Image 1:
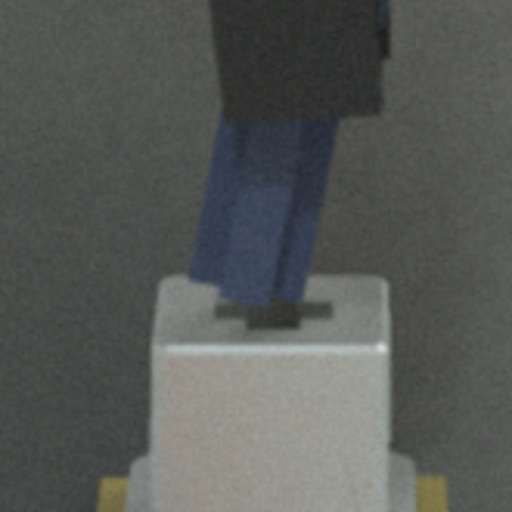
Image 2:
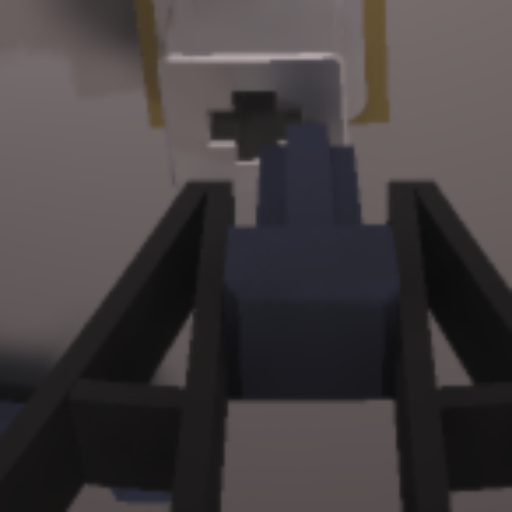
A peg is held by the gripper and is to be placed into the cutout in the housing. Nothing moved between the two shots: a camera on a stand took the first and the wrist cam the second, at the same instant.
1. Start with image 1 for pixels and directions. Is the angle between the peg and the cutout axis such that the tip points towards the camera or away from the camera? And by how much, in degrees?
Away, 1°
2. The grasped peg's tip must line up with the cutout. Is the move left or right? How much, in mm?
Right, 1.7 mm
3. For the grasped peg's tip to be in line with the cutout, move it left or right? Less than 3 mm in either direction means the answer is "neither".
neither
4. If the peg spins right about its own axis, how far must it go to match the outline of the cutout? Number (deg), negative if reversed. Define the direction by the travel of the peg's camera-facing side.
3
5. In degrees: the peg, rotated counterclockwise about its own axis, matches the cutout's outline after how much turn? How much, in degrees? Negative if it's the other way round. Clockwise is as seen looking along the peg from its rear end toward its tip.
3
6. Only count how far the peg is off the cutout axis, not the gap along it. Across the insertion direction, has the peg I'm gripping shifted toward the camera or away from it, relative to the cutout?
It has shifted toward the camera.
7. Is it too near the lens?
Yes
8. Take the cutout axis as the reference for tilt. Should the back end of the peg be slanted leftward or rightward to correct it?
It should be slanted leftward.
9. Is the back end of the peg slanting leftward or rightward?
It slants rightward.
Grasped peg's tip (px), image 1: (246, 283)
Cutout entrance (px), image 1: (272, 310)
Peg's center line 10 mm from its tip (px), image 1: (274, 143)
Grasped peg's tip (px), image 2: (307, 161)
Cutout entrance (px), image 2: (255, 127)
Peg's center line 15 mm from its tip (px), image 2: (309, 247)
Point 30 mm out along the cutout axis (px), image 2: (239, 366)
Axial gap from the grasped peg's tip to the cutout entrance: 3.3 mm
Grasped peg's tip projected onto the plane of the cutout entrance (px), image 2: (307, 140)
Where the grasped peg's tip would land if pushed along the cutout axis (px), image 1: (246, 330)
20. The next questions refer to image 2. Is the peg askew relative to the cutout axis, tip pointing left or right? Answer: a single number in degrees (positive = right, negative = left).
0
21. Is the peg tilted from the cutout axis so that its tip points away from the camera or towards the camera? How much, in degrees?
Away, 11°
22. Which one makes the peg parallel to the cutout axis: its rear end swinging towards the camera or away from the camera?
Away
